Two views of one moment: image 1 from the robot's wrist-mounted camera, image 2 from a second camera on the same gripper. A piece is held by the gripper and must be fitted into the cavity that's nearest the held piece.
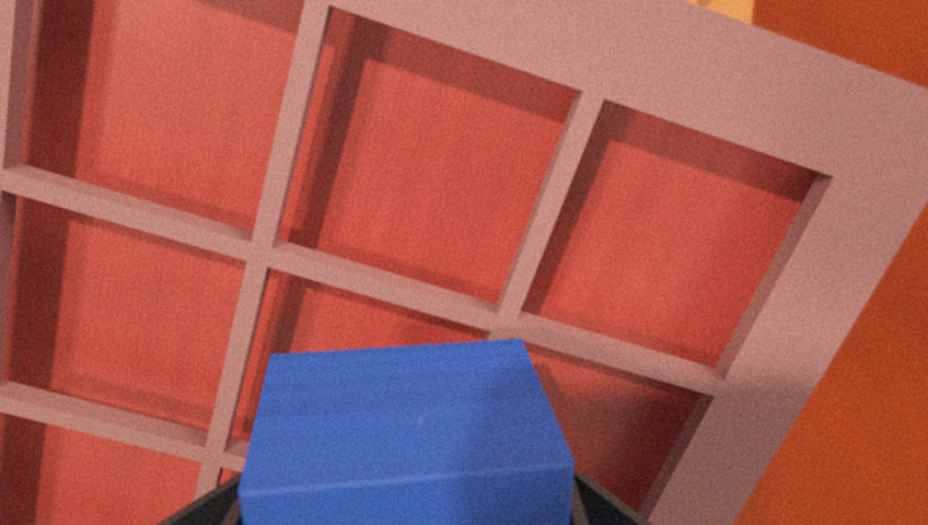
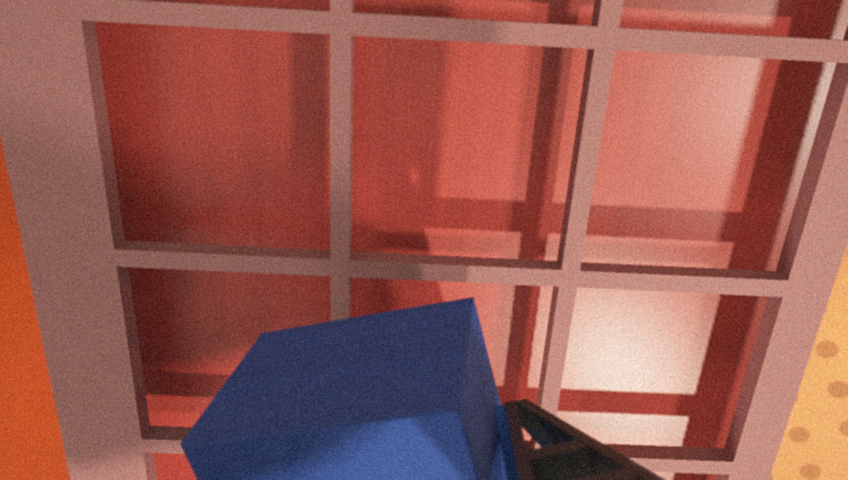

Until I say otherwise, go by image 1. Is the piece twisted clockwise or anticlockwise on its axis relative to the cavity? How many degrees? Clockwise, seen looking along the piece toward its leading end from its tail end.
Anticlockwise, 18°
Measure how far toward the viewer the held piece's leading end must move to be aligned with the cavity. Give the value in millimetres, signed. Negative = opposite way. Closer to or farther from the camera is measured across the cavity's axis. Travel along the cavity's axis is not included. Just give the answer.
1
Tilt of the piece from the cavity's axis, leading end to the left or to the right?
Left
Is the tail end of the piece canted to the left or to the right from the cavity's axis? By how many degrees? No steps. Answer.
Right, 8°
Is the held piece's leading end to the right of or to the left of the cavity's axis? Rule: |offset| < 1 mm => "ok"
Right
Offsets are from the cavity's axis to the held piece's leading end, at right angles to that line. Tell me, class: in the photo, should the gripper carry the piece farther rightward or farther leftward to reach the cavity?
It should carry it farther leftward.
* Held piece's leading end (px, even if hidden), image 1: [402, 445]
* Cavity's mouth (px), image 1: [352, 394]
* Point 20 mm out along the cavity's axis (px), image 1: [331, 469]
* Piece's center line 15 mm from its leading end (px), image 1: [408, 514]
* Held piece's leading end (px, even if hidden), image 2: [394, 406]
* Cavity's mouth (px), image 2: [447, 371]
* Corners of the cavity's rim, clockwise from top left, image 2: [348, 277], [559, 286], [534, 454], [347, 447]
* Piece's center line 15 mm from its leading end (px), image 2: [376, 467]
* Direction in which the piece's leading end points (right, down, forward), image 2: [0.13, -0.37, 0.92]
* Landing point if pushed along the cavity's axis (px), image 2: [396, 371]
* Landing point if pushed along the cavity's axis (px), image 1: [407, 406]
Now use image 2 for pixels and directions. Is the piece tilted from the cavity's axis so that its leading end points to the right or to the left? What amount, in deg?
Right, 8°
